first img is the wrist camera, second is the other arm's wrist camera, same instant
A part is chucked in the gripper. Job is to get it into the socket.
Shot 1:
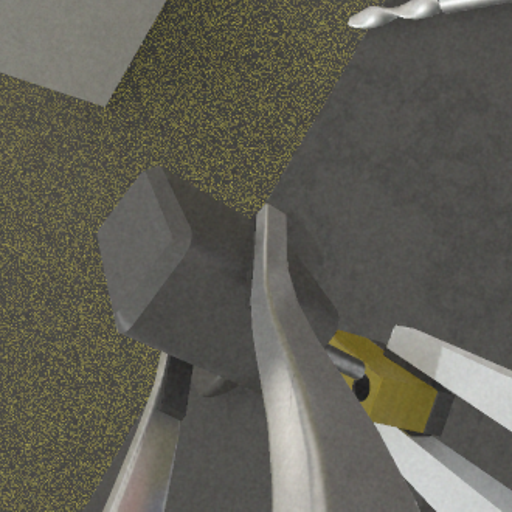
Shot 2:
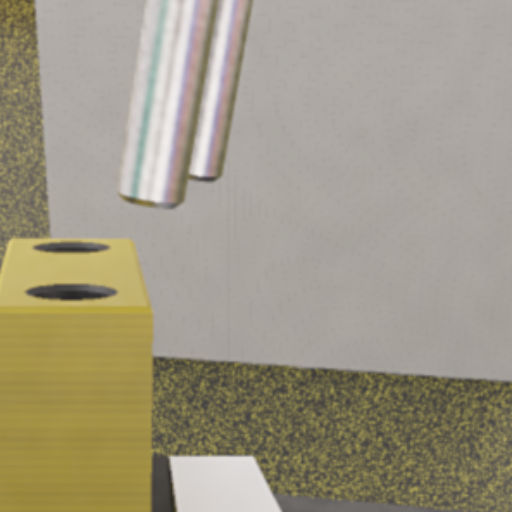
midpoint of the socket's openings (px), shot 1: (339, 367)
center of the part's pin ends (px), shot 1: (341, 343)
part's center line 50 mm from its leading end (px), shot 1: (182, 261)
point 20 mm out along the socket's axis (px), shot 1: (277, 352)
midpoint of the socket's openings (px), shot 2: (71, 267)
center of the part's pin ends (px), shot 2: (172, 189)
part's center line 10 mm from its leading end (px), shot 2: (197, 42)
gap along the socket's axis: 6.2 mm
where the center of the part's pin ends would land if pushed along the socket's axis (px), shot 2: (171, 278)
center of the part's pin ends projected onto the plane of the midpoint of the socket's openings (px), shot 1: (359, 348)

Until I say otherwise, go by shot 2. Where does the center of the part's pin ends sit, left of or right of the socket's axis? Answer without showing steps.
right

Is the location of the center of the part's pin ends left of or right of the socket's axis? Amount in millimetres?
right, 7.1 mm

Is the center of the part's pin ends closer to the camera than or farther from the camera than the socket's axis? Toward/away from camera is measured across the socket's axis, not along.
closer

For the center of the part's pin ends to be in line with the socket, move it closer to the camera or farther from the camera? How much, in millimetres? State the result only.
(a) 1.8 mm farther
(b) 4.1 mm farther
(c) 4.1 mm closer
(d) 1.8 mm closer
b

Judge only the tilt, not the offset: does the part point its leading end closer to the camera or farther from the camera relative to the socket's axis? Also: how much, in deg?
0°

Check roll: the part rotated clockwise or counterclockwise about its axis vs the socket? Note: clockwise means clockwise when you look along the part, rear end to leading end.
clockwise

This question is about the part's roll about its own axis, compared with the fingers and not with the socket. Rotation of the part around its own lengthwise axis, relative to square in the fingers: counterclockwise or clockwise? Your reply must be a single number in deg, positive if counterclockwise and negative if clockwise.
17

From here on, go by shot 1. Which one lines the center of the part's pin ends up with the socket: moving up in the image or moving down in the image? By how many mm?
down, 5.5 mm

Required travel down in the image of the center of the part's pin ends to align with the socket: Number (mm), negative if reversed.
5.5
